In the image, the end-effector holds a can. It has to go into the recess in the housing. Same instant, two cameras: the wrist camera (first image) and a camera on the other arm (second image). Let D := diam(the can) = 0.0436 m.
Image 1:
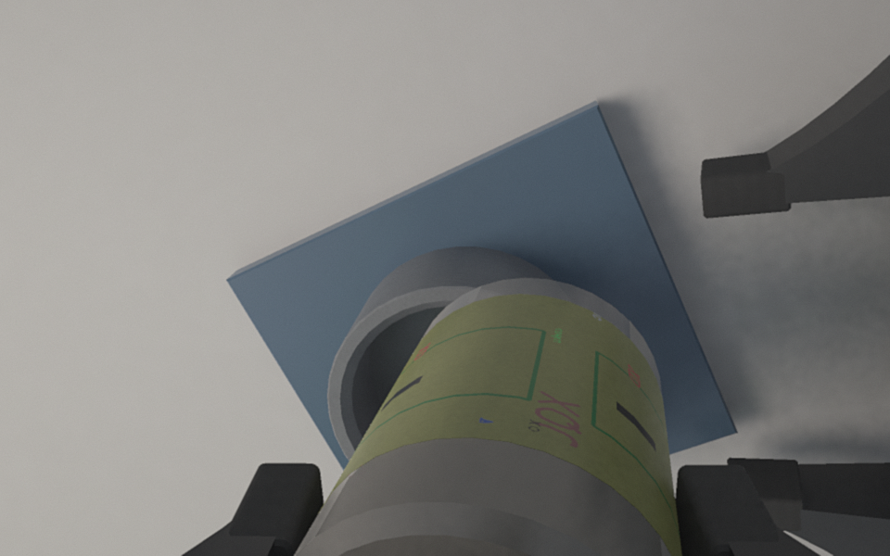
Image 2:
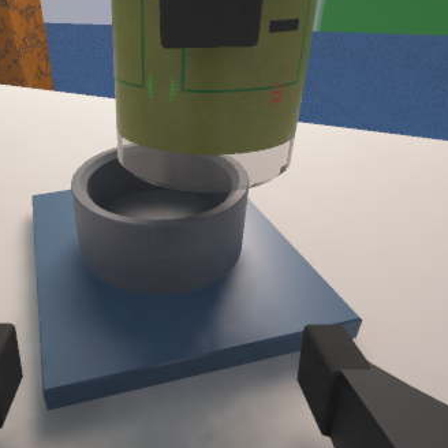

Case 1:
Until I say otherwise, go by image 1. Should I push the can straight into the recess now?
Not yet. Swing the can's back end 5 deg right, pivoting on its leading end. Shift the can 14 mm left and 16 mm to the far side. Then push it straight in.
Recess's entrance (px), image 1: (458, 412)
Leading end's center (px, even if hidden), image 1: (533, 388)
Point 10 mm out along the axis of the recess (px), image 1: (452, 440)
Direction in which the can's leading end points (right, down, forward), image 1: [0.22, -0.34, 0.92]
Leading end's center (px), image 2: (201, 160)
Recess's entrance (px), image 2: (158, 175)
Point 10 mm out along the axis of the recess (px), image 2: (157, 146)
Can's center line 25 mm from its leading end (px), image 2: (207, 60)
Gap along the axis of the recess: 13 mm
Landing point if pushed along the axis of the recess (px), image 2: (199, 203)
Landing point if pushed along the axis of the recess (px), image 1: (534, 354)
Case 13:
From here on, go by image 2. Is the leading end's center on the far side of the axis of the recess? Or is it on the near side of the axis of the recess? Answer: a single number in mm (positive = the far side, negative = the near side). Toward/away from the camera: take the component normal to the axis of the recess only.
-17
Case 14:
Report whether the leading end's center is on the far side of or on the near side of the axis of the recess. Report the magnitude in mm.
Near side, 17 mm
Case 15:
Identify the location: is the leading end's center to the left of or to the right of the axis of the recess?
Right
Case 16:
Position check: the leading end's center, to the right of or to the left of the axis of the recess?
Right
